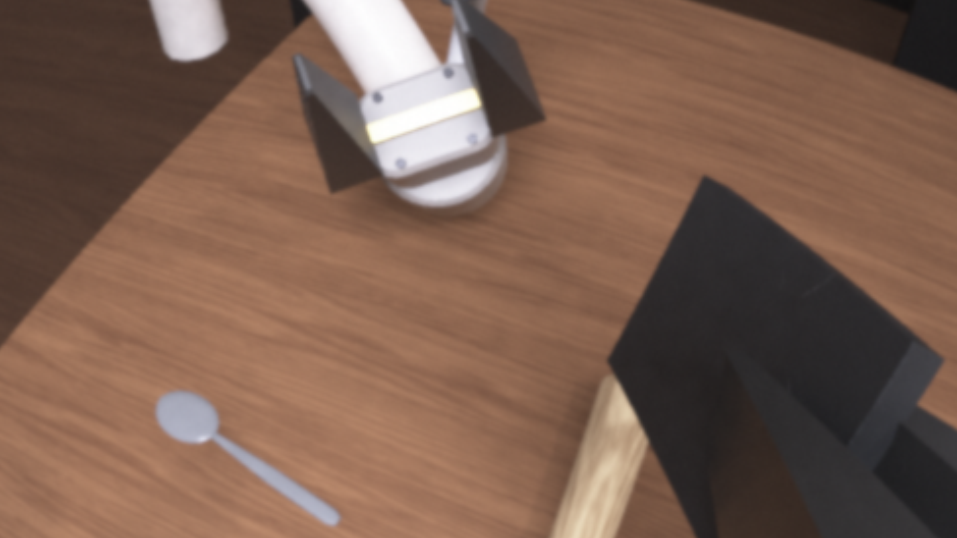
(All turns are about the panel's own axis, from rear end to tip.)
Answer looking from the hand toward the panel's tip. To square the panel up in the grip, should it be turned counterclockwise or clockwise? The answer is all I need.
Counterclockwise
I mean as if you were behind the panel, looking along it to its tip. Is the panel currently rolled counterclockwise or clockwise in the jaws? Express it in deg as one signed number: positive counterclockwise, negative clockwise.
-21
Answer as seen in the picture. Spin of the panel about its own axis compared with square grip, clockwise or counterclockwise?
Clockwise
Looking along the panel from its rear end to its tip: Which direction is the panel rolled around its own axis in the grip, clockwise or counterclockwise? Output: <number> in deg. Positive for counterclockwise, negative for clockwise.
-21
